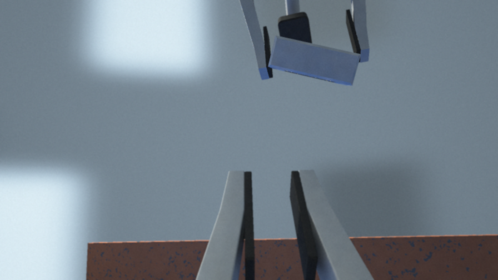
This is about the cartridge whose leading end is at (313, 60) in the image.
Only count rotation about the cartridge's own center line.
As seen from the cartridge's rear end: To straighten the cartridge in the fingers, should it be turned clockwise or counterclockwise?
Clockwise
